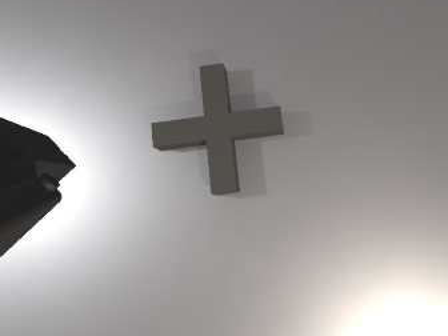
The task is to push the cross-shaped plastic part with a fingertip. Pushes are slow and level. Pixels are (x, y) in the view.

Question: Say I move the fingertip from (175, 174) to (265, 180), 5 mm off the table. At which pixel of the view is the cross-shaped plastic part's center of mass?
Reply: (219, 128)

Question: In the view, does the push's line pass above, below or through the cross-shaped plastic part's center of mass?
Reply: Below it

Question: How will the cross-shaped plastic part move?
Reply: It slides, and turns counterclockwise by about 45° (seen from above).
